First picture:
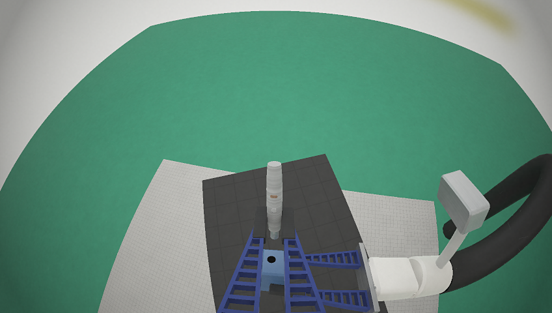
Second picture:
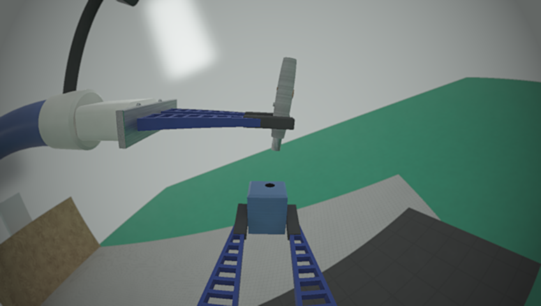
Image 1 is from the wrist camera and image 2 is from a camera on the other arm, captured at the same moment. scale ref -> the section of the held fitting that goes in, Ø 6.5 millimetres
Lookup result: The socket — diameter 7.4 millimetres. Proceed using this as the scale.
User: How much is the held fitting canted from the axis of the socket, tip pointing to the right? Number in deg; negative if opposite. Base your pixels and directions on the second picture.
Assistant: -7

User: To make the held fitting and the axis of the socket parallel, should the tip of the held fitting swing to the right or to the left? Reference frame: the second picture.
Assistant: Right

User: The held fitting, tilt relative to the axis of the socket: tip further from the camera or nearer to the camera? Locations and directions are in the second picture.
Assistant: Nearer

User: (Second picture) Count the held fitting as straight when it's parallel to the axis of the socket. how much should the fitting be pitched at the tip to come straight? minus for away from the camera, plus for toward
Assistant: -3°

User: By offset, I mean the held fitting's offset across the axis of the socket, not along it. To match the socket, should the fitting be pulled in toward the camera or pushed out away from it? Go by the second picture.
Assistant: Pushed out

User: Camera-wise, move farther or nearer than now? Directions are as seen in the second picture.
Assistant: Farther
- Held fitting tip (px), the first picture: (274, 236)
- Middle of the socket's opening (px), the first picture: (271, 259)
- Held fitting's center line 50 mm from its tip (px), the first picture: (274, 182)
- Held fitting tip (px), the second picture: (275, 149)
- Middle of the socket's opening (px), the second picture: (269, 185)
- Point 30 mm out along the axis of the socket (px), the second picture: (270, 146)
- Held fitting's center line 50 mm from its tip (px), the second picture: (287, 78)
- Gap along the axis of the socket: 28 mm
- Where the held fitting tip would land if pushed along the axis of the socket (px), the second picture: (274, 186)
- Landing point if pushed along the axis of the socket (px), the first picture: (273, 256)
